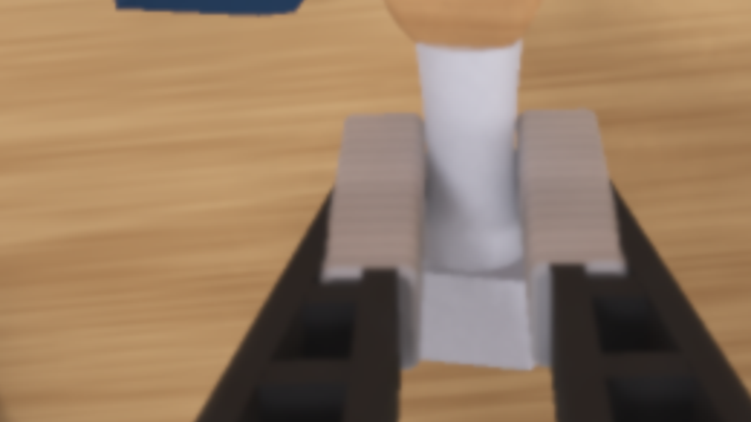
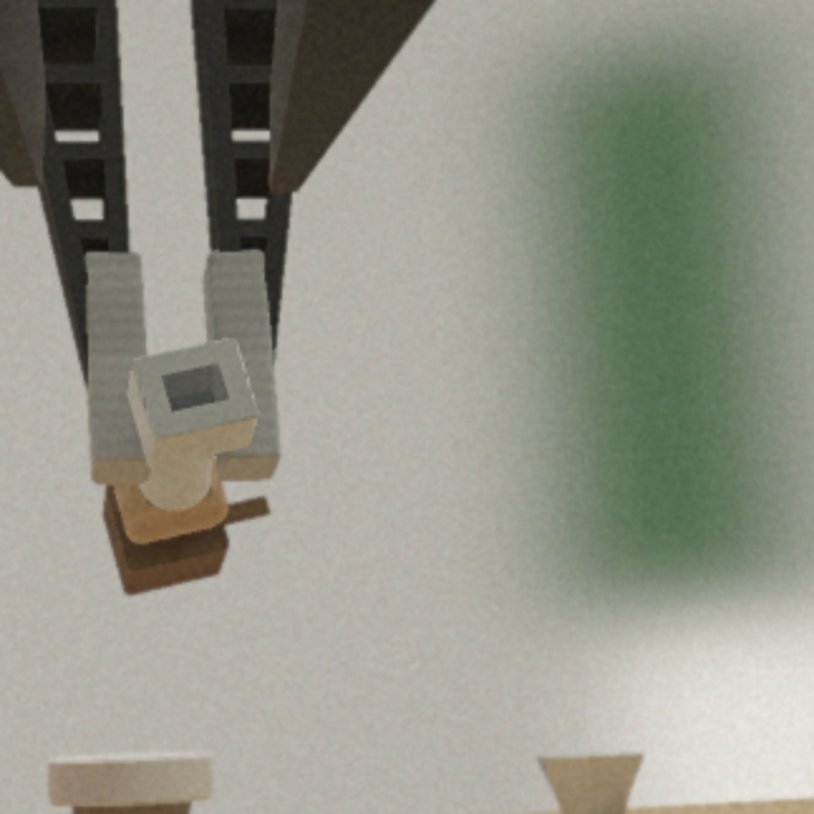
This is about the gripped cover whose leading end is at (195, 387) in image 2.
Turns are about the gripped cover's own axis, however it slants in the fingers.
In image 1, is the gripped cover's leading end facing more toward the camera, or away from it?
away

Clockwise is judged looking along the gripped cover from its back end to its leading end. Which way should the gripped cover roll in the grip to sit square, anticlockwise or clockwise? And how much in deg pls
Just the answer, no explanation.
anticlockwise, 12.1°

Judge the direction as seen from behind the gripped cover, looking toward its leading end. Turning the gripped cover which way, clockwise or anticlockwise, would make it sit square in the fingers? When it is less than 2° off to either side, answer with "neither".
anticlockwise

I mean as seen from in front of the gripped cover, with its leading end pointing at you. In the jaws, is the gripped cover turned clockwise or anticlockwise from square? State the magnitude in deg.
anticlockwise, 12.1°

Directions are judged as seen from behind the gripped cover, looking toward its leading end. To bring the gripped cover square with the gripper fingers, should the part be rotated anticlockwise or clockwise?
anticlockwise
